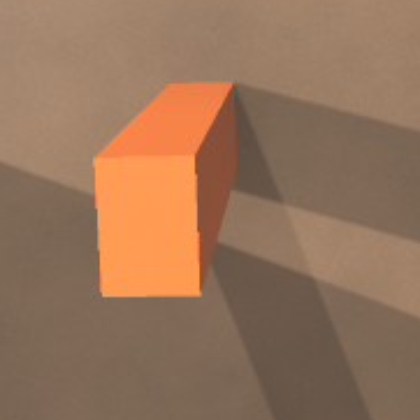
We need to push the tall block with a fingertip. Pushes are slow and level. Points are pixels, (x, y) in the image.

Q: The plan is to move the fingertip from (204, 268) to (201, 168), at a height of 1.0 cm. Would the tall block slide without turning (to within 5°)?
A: Yes.
